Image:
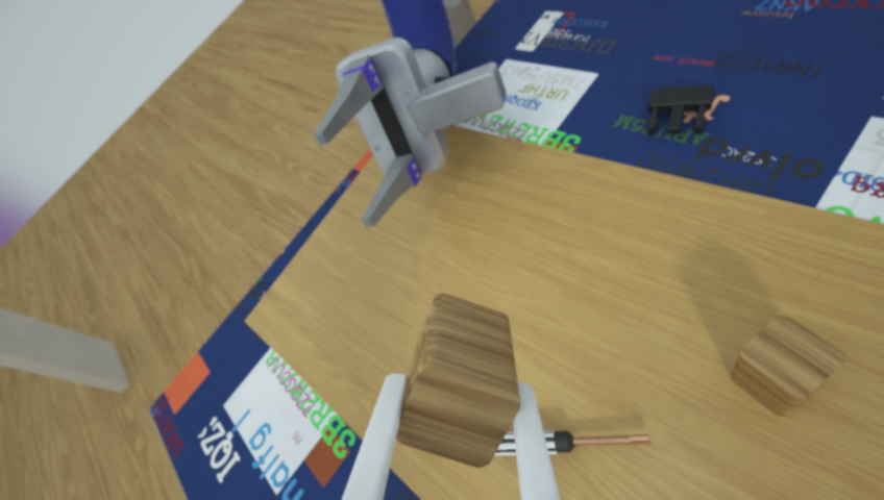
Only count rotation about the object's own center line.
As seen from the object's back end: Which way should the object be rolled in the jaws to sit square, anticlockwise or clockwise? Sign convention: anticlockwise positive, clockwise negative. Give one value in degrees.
17

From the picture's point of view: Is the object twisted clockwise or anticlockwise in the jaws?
Clockwise

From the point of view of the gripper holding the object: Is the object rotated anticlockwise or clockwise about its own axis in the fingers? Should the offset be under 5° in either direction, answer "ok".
Clockwise
